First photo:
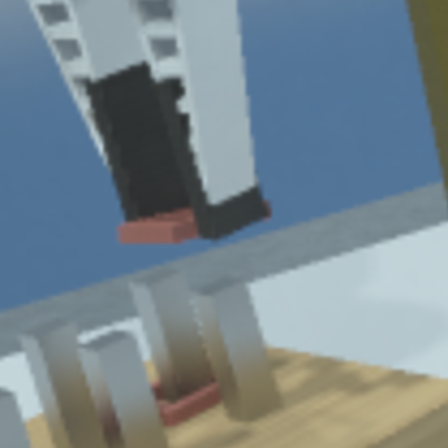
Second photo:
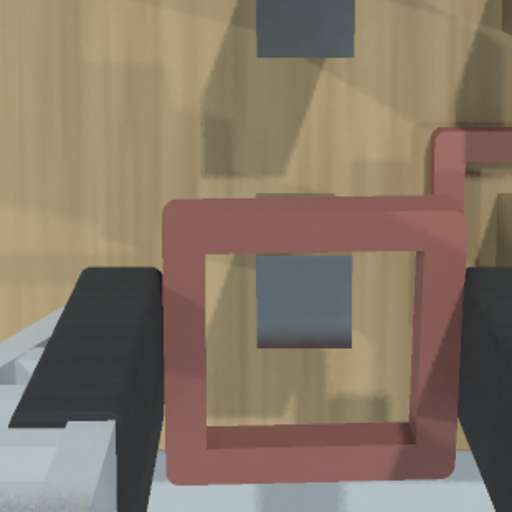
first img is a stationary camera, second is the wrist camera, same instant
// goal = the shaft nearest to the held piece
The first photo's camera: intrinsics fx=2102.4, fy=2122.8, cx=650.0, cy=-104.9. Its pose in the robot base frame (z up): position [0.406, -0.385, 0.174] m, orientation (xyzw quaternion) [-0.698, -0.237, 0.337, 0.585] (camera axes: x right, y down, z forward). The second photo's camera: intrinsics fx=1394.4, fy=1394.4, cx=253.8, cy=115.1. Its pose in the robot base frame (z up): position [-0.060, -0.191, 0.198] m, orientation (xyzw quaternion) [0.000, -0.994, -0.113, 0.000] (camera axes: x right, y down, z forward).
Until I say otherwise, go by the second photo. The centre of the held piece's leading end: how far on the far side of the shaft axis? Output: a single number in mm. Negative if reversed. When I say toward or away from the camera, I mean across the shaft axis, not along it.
-1.4
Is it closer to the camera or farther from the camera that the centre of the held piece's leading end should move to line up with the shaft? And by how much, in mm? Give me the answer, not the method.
1.4 mm farther
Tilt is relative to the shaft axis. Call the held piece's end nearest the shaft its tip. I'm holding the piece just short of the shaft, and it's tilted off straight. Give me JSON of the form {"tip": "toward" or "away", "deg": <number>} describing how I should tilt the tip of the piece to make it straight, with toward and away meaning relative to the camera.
{"tip": "away", "deg": 9}
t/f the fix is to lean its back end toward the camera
true
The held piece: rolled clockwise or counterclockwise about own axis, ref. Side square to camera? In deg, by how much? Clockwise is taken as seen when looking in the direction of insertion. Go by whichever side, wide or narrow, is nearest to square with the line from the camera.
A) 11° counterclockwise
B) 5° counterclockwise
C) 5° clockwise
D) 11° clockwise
D
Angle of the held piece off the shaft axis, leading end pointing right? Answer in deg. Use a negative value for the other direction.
-2
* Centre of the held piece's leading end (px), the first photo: (195, 230)
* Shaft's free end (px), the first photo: (217, 286)
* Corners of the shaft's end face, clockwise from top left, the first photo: (189, 292), (224, 276), (245, 279), (210, 296)
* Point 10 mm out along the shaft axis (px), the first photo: (206, 248)
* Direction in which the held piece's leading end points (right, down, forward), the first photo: [0.17, 0.99, 0.00]
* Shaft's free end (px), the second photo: (304, 302)
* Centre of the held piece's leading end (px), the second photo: (309, 331)
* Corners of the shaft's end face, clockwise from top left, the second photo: (256, 255), (352, 255), (351, 348), (256, 348)
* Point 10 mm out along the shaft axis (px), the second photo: (307, 329)
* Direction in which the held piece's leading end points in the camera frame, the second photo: [-0.05, -0.30, 0.95]
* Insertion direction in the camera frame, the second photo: [0.00, -0.14, 0.99]
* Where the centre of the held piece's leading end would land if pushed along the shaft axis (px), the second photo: (303, 290)
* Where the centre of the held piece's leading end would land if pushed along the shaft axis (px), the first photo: (213, 288)
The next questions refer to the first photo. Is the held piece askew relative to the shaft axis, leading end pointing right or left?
Left
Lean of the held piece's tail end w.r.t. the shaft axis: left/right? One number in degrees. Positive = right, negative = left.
+7
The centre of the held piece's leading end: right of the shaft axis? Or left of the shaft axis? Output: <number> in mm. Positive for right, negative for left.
-1.2
